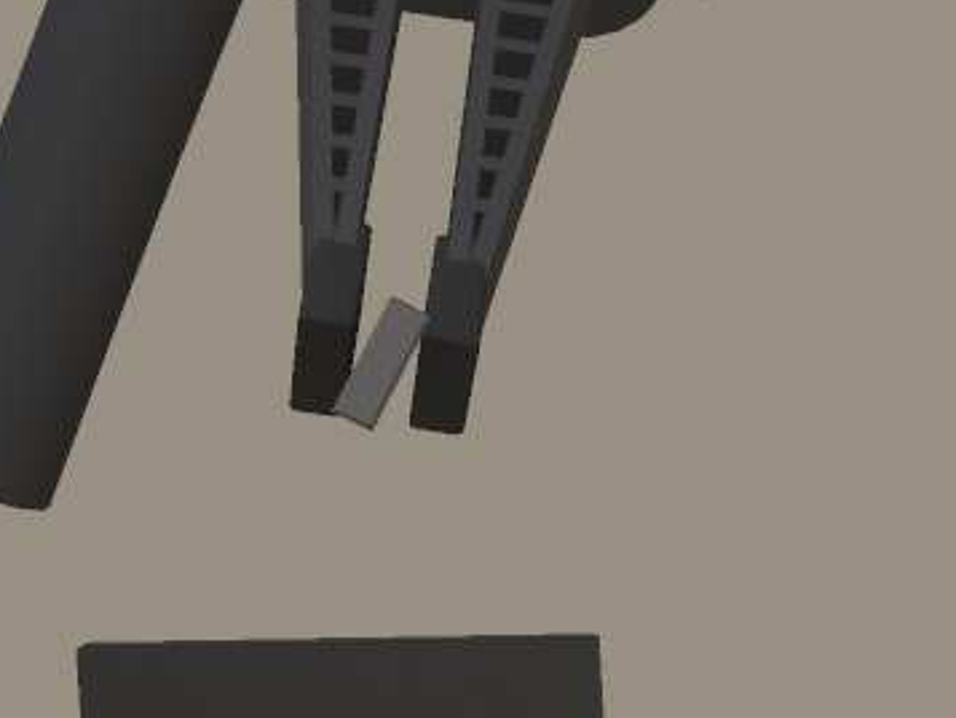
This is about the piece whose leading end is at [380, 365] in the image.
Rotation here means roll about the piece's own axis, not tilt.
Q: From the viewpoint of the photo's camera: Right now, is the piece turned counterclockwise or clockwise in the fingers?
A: clockwise

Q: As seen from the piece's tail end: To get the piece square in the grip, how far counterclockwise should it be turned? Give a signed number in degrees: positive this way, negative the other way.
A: -19
